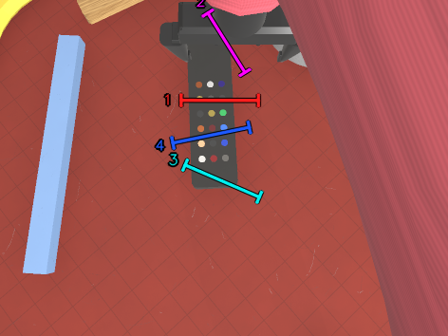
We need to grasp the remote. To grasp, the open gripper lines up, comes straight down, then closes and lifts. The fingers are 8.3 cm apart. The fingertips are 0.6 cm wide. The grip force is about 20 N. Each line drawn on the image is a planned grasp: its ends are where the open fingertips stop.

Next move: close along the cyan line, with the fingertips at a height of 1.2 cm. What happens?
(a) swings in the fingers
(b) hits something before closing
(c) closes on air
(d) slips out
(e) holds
d
